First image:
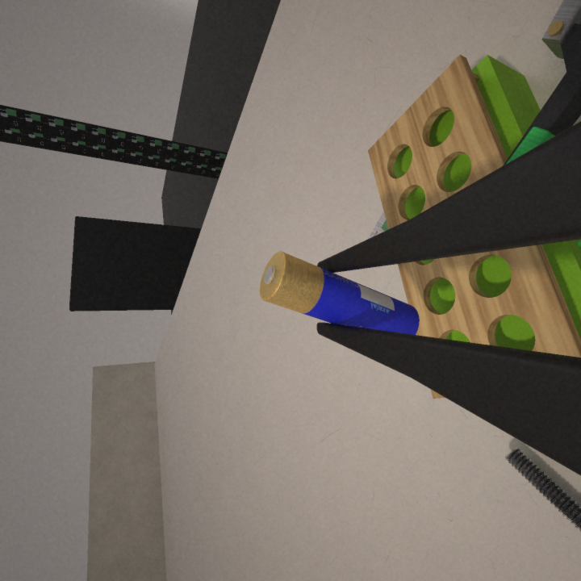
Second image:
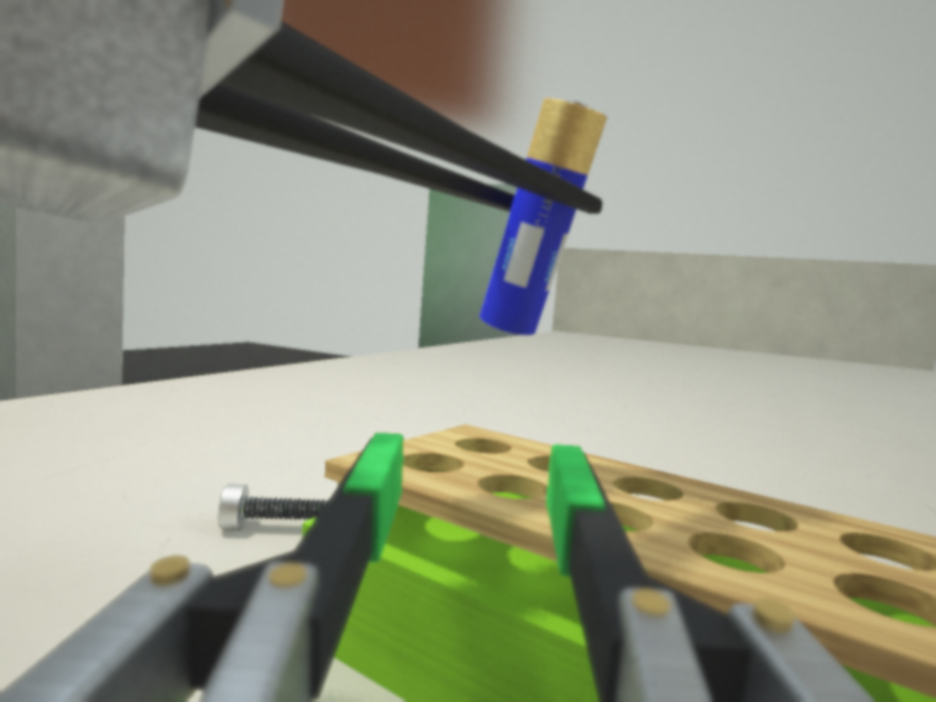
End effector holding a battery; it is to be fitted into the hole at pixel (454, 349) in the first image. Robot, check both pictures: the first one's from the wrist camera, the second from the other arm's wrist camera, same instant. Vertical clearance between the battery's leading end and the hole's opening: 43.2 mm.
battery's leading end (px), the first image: (402, 324)
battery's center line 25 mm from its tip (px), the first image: (358, 308)
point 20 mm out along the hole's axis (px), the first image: (427, 352)
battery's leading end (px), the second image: (507, 324)
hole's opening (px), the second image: (483, 445)
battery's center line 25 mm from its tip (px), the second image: (531, 247)
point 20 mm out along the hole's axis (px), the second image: (488, 388)
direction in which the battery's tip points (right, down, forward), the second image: [-0.27, 0.91, 0.32]
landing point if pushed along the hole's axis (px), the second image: (495, 459)
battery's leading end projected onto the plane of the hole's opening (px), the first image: (465, 321)
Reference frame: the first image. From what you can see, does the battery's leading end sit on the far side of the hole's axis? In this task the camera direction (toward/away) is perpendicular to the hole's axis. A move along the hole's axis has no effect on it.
no
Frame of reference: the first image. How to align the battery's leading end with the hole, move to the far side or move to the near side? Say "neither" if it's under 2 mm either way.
far side
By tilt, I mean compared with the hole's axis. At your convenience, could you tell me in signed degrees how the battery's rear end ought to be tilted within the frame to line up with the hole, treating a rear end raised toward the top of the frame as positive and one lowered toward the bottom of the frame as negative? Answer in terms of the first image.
-17°
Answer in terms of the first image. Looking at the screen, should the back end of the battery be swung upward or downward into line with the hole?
downward
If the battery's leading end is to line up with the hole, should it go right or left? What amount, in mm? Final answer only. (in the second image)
left, 4.5 mm
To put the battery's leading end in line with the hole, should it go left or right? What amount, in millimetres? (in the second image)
left, 4.5 mm
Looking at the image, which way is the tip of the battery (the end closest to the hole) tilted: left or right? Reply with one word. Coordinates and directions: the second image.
left
